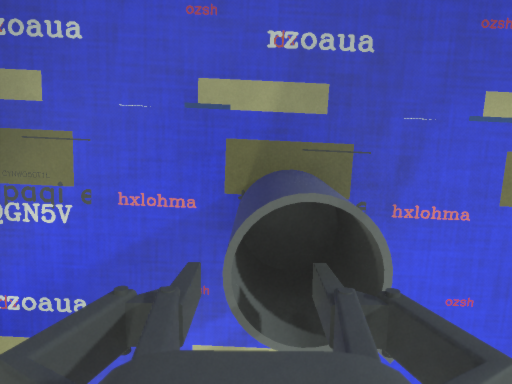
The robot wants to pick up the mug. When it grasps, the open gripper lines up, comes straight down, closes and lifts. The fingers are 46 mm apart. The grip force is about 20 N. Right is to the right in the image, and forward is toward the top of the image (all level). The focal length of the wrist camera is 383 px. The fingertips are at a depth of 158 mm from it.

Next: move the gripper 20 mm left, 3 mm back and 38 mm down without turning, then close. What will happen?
It's held firmly, and lifts cleanly.
